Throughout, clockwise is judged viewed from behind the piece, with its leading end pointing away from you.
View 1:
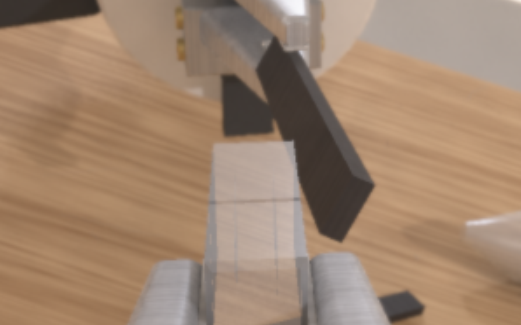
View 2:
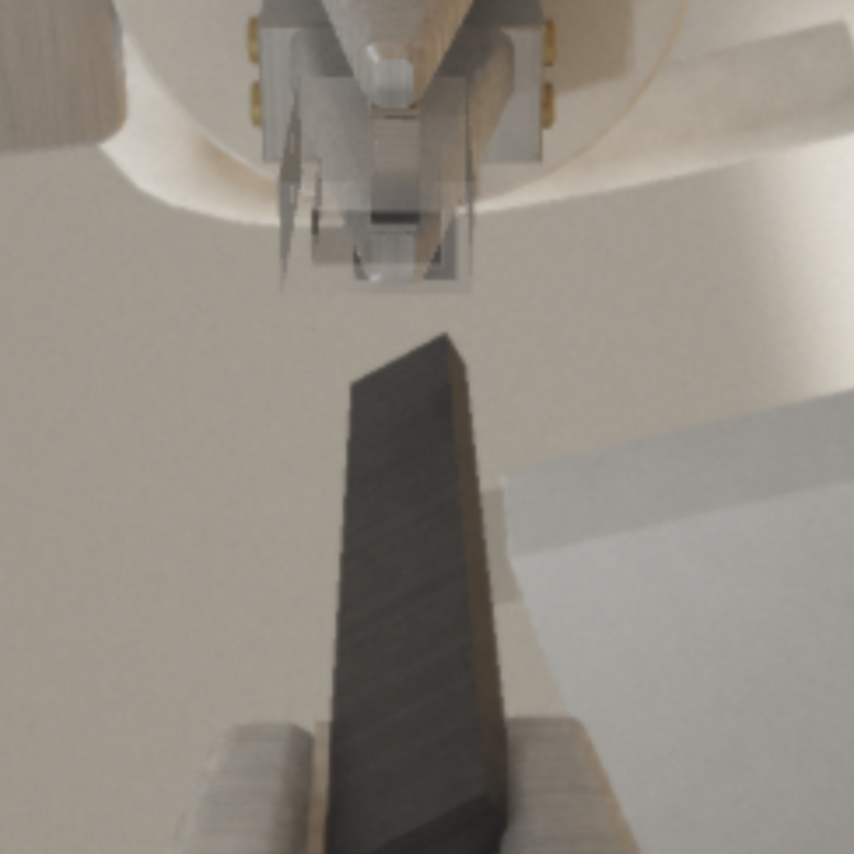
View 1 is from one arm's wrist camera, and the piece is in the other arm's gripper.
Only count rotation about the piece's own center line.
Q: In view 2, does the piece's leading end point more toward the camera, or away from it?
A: Away

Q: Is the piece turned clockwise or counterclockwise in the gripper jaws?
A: Counterclockwise
